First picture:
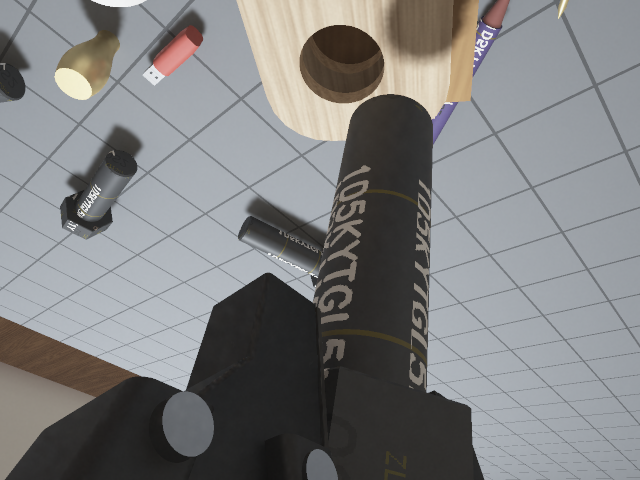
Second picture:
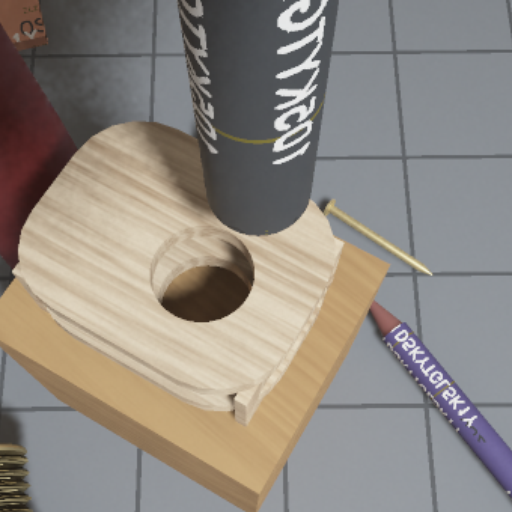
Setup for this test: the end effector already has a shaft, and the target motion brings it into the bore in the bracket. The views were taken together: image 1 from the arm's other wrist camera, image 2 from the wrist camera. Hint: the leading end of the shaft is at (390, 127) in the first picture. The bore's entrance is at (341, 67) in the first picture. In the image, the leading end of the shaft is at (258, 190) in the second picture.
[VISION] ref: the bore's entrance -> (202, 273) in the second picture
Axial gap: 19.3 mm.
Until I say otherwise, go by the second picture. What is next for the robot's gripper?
Move the shaft 12.3 mm left and 7.9 mm closer to the camera. Then guide it straight in.
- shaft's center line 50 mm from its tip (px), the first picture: (370, 305)
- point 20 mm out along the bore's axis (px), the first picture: (332, 112)
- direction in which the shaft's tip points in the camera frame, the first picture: [0.17, -0.78, 0.60]
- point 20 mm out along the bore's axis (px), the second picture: (195, 228)
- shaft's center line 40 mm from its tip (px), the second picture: (258, 41)
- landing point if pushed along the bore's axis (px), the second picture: (256, 237)
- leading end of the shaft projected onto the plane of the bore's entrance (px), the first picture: (393, 82)
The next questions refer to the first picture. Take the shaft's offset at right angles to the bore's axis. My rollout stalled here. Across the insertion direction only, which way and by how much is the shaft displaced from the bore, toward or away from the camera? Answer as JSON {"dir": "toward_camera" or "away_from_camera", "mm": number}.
{"dir": "away_from_camera", "mm": 2.9}
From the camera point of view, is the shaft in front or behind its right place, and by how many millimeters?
Behind, 2.9 mm
